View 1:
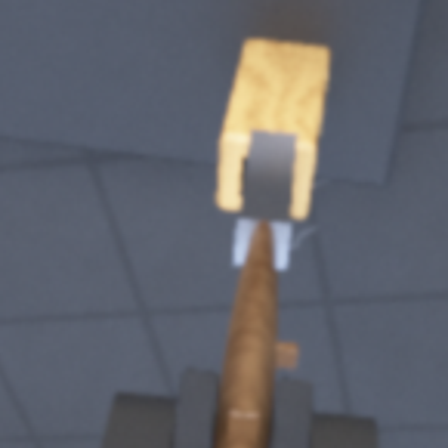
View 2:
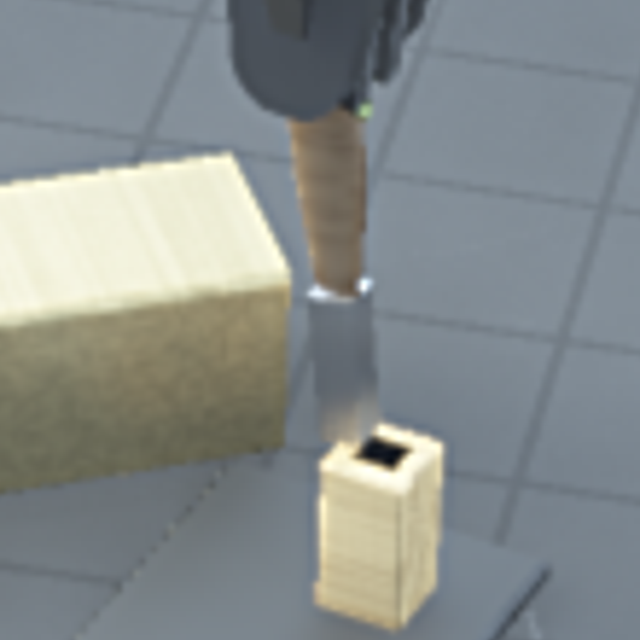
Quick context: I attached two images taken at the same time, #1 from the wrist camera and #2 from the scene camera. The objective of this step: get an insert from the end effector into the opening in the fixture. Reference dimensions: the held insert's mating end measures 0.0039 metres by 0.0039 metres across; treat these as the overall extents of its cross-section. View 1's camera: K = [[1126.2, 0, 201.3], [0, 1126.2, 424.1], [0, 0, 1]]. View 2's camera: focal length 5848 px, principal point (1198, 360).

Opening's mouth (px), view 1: (264, 179)
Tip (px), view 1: (271, 151)
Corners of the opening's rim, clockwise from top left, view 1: (241, 155), (291, 162), (286, 202), (238, 196)
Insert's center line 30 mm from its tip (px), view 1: (248, 380)
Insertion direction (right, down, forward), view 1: [0.16, -0.75, 0.64]
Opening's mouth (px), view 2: (382, 453)
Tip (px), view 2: (350, 434)
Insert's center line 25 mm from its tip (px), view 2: (330, 176)
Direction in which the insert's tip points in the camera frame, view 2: [-0.01, 0.86, 0.50]
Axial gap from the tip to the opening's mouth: 0.5 mm
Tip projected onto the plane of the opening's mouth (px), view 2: (349, 439)
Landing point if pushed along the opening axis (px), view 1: (272, 147)
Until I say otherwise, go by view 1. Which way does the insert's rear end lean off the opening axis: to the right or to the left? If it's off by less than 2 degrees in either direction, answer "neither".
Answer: Right
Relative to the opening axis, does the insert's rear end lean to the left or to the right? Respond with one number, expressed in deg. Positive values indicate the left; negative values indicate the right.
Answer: -3
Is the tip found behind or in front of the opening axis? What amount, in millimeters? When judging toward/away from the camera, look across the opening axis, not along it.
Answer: In front, 3.3 mm
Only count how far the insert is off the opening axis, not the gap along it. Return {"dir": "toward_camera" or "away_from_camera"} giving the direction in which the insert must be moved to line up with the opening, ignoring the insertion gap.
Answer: {"dir": "away_from_camera"}
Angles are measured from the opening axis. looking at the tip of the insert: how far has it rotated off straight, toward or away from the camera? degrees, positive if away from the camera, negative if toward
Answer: +8°
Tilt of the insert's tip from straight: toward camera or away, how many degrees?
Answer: Away, 8°
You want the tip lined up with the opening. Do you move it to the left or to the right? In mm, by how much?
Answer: Left, 0.1 mm
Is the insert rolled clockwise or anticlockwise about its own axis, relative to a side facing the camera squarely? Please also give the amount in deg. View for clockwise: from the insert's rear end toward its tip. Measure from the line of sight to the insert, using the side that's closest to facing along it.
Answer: 0 degrees
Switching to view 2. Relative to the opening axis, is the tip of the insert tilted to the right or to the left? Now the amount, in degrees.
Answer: Right, 6 degrees
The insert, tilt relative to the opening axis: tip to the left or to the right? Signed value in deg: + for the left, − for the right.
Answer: -6
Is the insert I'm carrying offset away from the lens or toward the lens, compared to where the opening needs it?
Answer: It's offset away from the lens.
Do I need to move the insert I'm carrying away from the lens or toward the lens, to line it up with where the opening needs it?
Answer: I need to move it toward the lens.
